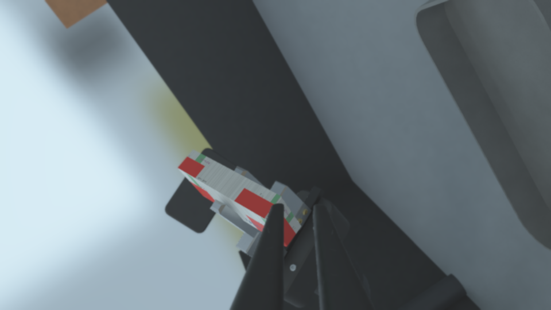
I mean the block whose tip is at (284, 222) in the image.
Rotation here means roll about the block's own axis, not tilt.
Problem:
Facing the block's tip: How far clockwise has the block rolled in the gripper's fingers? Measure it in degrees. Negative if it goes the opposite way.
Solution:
8

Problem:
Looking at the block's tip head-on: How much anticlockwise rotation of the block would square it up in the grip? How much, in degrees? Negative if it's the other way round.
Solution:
8

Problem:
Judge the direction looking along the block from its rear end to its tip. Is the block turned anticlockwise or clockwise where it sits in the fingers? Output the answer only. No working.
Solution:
Anticlockwise

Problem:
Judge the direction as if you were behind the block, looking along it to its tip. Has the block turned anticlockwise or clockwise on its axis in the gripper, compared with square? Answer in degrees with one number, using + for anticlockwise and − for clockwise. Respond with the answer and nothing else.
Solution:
8

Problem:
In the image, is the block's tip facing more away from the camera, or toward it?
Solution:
Toward
